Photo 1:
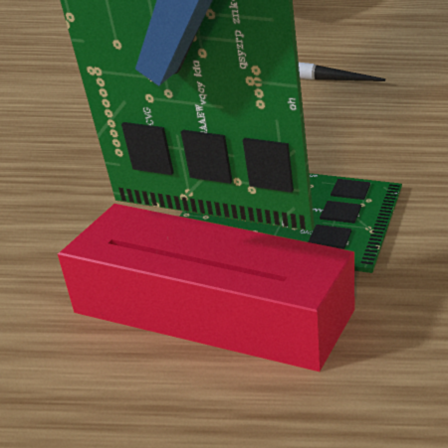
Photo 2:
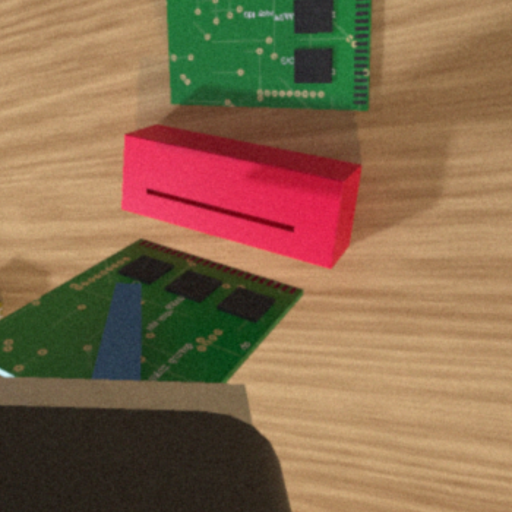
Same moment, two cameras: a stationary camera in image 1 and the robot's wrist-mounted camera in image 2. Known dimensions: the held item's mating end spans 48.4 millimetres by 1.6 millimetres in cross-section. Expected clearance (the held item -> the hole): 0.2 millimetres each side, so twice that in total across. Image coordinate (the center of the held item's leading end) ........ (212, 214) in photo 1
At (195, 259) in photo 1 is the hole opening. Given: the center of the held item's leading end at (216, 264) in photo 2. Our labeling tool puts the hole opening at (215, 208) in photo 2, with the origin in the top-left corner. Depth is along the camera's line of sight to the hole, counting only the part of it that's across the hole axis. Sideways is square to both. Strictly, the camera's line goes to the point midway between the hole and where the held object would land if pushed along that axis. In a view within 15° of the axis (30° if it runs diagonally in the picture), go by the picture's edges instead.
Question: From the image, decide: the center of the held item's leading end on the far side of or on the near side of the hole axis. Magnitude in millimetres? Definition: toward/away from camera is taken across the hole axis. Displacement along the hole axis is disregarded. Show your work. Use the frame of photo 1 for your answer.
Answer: Photo 1: leading end at (212, 214), hole at (195, 259)
Photo 2: leading end at (216, 264), hole at (215, 208)
Let g be the gap along the axis, d the offset away from photo 1's camera, and s the offset to the right in photo 1
s ≈ 5.4 mm
In photo 1 it looks 9.6 mm out along the axis: 0.82 g + 0.57 d - 0.01 s = 9.6
In photo 2 it looks 12.4 mm across the axis (down is positive): -0.99 d + 0.17 s = 12.4
Solving: g = 19.8 mm, d = -11.6 mm
So: 11.6 mm to the near side
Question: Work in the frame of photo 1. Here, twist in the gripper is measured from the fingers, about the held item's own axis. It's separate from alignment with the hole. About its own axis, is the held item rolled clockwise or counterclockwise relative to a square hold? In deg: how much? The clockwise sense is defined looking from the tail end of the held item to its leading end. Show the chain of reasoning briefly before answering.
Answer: Across its leading end, its midline runs from (119, 199) to (311, 229)
Square in the fingers, that would run from (119, 199) to (310, 229)
So it's rolled about 0°
So: 0°
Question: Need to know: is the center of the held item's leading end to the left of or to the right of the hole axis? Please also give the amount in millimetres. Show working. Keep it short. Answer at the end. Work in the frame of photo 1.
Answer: Leading end at (212, 214), hole at (195, 259)
Gap along the axis ≈ 19.8 mm
Pushed straight in, it lands at (221, 284)
Its miss has a component of 22.5 px right
Scale that way ≈ 4.2 px/mm
Offset = 22.5 / 4.2 = 5.4 mm
So: 5.4 mm right
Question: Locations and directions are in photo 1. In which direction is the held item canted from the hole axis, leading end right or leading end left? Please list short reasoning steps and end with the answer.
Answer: Leading end at (212, 214)
30 mm back along its center line: (188, 88)
If it were straight, that would be at (194, 87)
The difference has a component of 6.9 px left
At about 5.1 px/mm, that's 6.9 / 5.1 = 1.4 mm
Its tail end leans asin(1.4 / 30) = 3° that way, so its leading end points right
So: Right
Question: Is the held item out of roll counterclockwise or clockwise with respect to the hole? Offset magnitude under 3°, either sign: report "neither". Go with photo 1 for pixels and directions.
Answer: neither
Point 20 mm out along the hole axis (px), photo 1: (184, 190)
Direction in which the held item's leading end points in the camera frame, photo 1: [0.03, 0.78, 0.63]
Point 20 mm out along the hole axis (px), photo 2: (182, 229)
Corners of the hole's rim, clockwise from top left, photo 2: (147, 188), (293, 226), (293, 232), (146, 193)
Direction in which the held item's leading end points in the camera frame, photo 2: [0.54, -0.22, 0.81]
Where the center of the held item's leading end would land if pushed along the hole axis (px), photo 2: (246, 239)
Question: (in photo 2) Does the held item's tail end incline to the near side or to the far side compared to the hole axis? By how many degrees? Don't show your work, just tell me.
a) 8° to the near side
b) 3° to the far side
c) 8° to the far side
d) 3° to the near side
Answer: b
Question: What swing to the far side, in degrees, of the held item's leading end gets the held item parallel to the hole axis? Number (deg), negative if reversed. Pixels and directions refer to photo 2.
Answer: 3
